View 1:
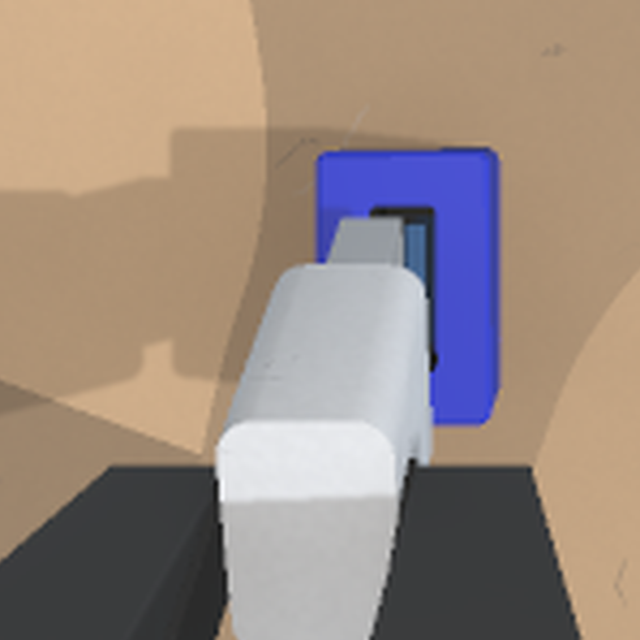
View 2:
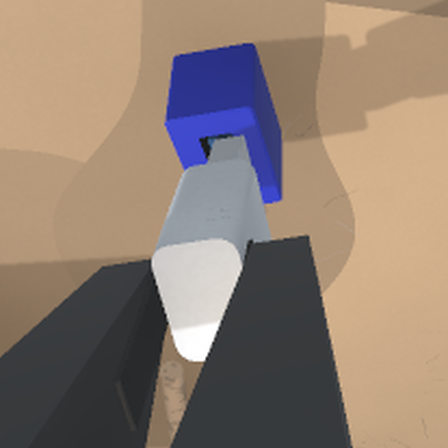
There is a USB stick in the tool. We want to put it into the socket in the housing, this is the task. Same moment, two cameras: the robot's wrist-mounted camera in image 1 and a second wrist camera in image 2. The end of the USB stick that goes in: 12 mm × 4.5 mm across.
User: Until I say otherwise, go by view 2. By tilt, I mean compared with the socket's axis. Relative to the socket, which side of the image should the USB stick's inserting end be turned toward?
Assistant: Left

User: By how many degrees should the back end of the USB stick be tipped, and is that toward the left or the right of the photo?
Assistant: 5°, toward the right.

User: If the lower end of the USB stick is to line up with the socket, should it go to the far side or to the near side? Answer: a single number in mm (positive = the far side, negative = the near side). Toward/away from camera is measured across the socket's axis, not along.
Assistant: +0.4

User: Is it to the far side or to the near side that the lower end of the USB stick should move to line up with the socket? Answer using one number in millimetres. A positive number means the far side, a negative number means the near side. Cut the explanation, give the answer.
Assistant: +0.4

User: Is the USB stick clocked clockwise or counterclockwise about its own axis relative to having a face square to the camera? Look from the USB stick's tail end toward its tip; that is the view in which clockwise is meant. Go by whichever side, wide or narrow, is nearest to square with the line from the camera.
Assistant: Counterclockwise

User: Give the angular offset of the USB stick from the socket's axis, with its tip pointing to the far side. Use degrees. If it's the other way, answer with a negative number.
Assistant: +20

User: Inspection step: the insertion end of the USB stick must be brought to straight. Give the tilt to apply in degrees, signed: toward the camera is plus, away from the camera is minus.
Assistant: 20°
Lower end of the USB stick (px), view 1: (375, 291)
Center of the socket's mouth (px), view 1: (403, 289)
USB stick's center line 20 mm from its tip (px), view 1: (340, 429)
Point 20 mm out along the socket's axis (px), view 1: (370, 319)
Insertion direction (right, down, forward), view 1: [0.00, -0.05, 1.00]
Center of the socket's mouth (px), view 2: (226, 164)
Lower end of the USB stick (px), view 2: (238, 173)
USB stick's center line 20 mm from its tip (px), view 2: (221, 244)
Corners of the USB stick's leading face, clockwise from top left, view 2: (213, 139), (244, 134), (261, 206), (232, 211)
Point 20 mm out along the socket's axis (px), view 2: (220, 272)
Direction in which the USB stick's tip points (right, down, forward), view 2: [0.00, -0.39, 0.92]
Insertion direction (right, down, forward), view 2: [-0.06, -0.68, 0.73]
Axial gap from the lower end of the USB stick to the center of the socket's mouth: 2.1 mm
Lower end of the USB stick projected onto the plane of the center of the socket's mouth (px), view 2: (238, 163)
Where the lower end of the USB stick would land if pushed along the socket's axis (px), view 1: (378, 288)

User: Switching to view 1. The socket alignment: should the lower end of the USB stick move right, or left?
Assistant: Right
